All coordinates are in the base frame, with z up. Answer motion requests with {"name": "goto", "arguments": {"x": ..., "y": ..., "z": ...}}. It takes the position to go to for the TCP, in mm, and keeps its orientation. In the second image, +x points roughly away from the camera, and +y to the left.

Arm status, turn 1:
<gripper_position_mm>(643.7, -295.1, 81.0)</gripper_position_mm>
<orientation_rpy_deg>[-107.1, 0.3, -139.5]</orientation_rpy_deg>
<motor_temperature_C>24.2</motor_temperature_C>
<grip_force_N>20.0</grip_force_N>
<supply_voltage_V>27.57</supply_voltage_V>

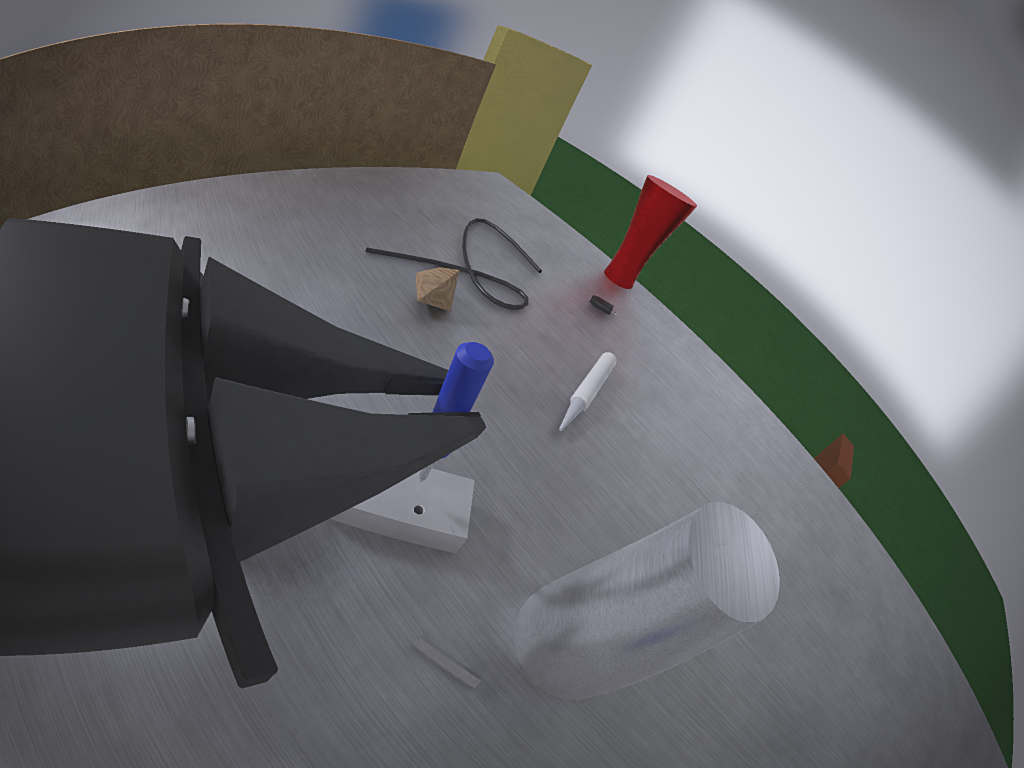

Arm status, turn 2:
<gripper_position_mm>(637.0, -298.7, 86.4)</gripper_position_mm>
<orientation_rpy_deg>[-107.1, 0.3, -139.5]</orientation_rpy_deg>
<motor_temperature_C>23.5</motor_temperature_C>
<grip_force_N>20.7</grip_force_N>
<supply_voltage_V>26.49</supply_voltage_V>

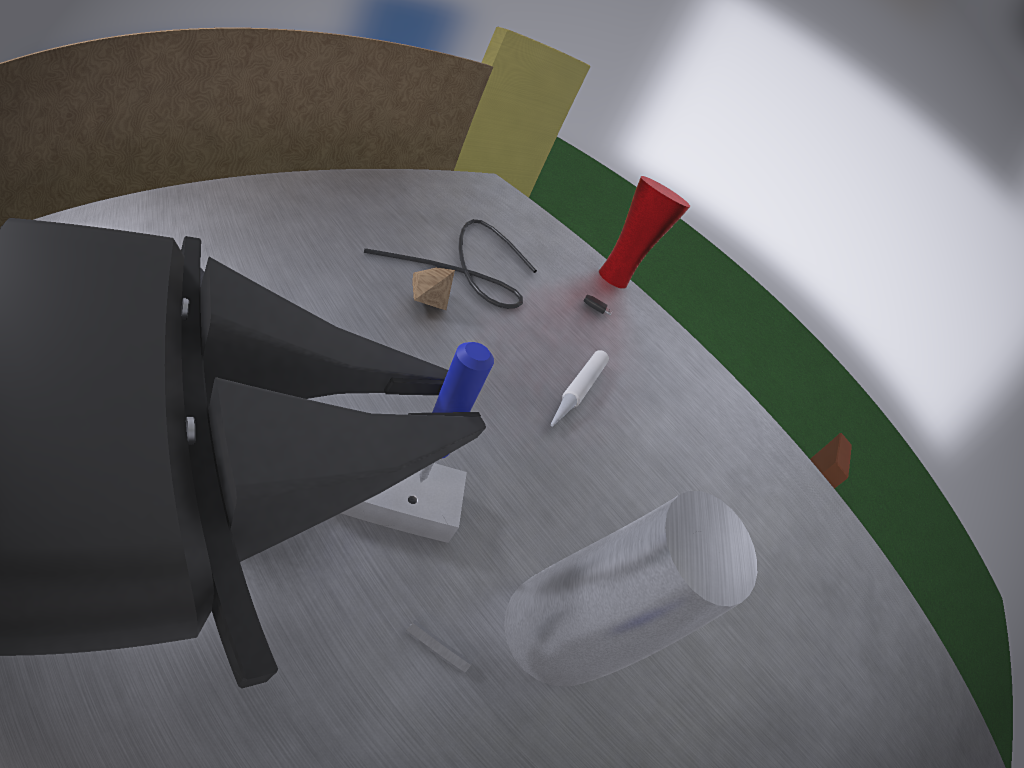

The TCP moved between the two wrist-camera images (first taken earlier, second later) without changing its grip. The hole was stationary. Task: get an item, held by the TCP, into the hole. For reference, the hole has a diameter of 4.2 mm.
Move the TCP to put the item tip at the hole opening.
{"name": "goto", "arguments": {"x": 636.6, "y": -298.3, "z": 70.2}}
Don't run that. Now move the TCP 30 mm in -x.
{"name": "goto", "arguments": {"x": 607.0, "y": -298.7, "z": 86.4}}
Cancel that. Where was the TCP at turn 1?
(643.7, -295.1, 81.0)
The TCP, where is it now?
(637.0, -298.7, 86.4)
